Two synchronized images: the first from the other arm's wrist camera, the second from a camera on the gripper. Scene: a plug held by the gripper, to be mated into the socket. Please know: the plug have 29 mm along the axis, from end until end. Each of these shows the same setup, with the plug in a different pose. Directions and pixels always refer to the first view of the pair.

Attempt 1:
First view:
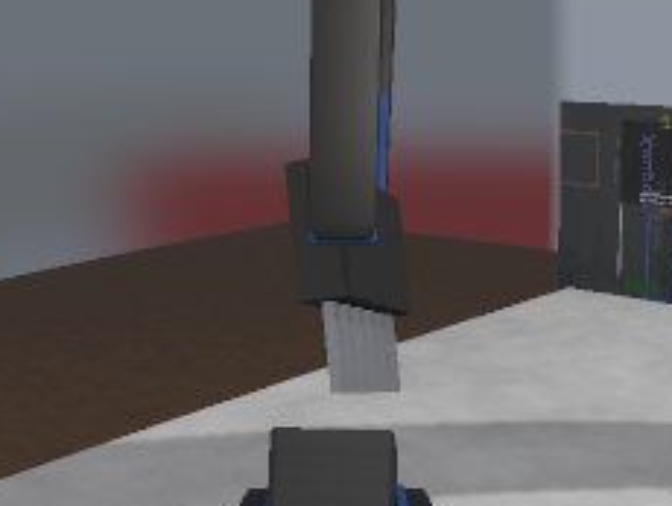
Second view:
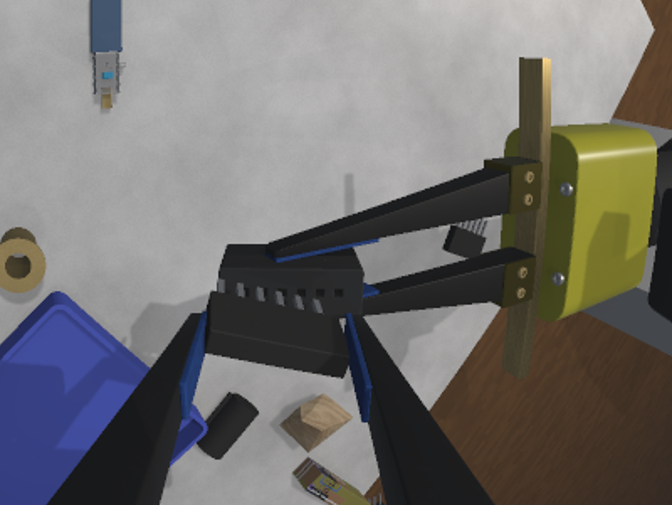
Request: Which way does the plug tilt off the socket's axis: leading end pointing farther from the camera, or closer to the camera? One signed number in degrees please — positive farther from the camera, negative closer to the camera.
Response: +5

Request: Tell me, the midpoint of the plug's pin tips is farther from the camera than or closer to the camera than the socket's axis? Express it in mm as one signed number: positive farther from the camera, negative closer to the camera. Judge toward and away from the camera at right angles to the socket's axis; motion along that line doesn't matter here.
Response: +6

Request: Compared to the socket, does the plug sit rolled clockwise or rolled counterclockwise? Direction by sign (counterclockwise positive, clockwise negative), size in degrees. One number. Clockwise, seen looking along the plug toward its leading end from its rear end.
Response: -15
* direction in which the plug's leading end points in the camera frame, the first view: [0.10, 0.99, 0.01]
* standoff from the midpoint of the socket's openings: 7 mm

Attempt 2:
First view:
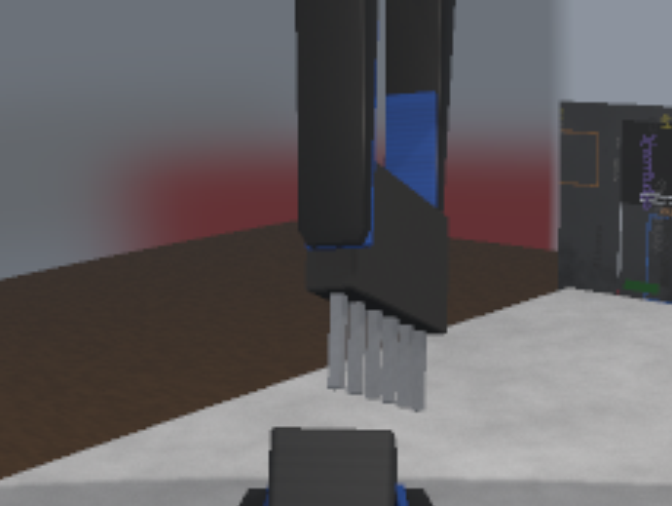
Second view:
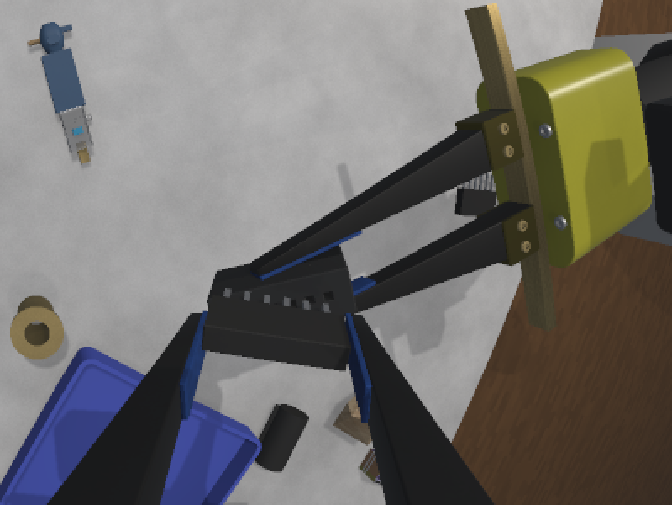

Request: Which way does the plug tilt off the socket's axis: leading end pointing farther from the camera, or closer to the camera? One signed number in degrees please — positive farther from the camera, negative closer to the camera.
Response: 0

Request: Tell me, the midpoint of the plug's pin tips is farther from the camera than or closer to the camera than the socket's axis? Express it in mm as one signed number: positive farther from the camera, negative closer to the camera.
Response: 0

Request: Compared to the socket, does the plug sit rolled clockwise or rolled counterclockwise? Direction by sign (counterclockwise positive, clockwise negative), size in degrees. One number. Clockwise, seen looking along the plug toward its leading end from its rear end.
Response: -23
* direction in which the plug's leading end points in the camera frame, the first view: [-0.03, 1.00, -0.08]
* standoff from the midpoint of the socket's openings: 5 mm

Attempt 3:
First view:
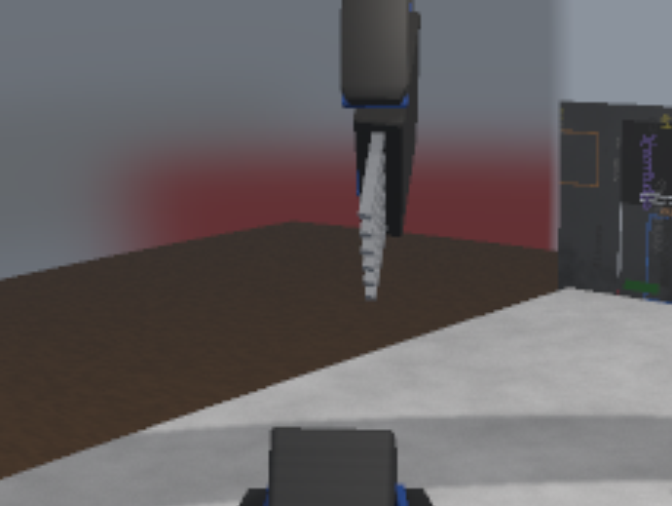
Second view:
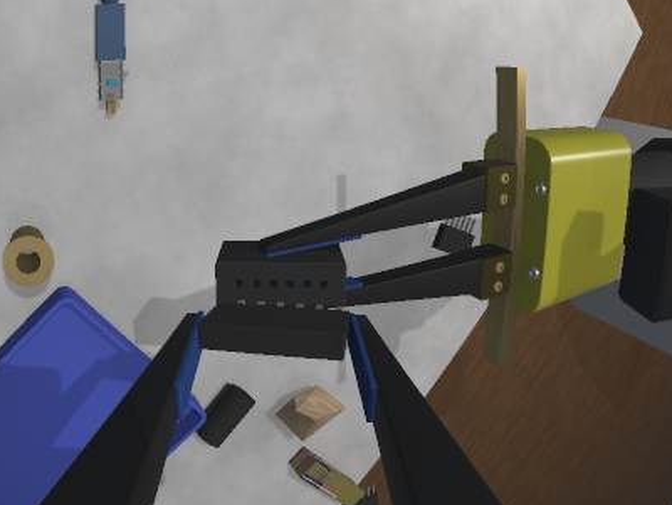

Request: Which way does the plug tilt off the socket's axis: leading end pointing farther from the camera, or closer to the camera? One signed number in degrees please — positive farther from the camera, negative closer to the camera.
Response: -9

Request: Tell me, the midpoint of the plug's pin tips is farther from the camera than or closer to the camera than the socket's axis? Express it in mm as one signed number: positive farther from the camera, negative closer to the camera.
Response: -3

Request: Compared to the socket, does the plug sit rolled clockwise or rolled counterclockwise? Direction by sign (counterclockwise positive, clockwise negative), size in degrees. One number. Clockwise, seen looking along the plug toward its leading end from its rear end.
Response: 0
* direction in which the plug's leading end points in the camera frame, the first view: [-0.16, 0.96, -0.24]
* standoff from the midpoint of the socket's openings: 23 mm
